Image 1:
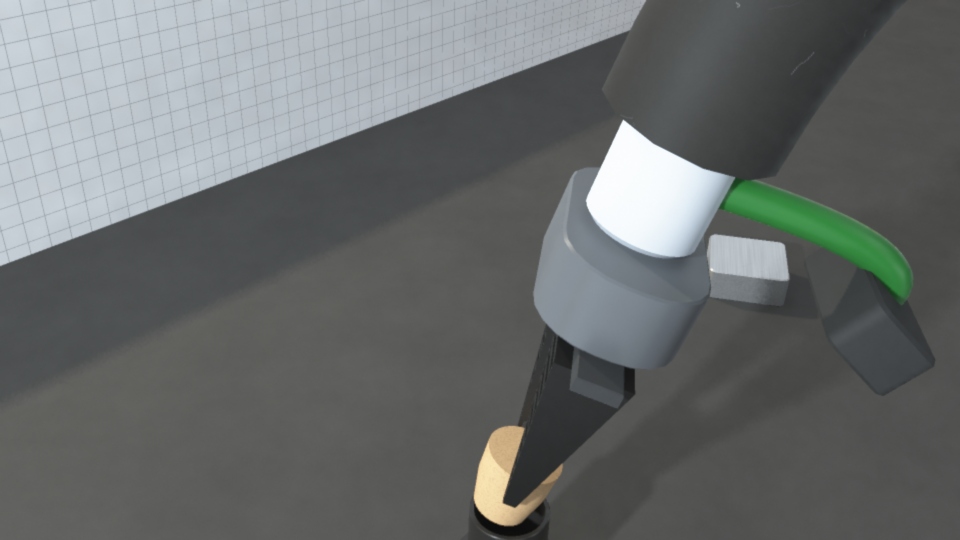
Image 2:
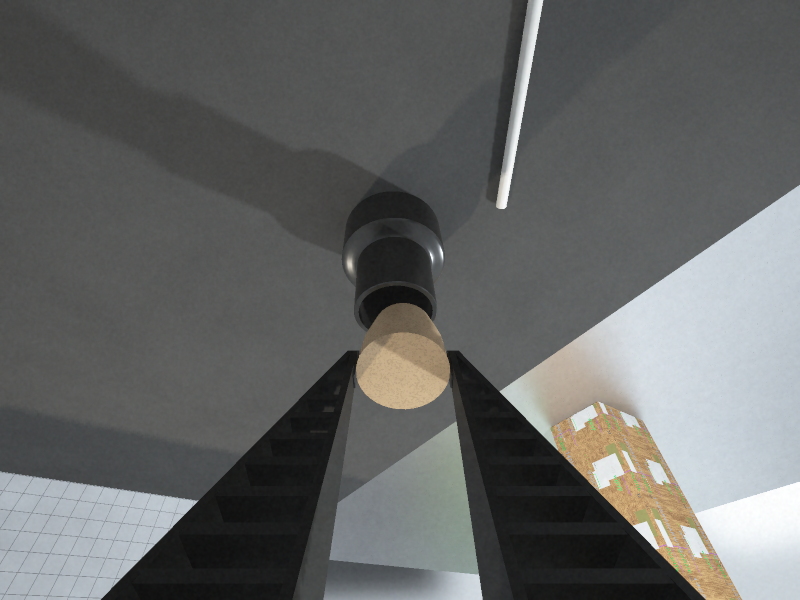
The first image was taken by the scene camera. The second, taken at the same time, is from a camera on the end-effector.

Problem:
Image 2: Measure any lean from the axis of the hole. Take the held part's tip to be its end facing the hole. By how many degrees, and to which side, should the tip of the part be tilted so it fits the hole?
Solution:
2° to the left

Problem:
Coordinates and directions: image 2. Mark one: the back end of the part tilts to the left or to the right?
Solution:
left

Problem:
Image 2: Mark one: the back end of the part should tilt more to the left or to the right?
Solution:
right

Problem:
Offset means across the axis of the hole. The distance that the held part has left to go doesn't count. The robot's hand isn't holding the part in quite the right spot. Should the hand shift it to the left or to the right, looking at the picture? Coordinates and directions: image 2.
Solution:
It should shift it to the left.

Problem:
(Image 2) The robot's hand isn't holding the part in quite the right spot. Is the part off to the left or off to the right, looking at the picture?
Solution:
It's off to the right.

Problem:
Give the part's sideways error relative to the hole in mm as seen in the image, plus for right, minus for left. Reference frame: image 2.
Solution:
+2.8 mm

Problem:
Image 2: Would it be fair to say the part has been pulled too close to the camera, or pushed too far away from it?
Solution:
pushed

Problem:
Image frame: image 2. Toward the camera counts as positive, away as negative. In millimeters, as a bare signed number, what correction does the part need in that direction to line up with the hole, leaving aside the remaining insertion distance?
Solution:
4.1

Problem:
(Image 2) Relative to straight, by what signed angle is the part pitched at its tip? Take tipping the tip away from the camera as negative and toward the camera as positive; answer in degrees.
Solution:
-18°

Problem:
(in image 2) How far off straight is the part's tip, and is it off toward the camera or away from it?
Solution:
18°, away from the camera
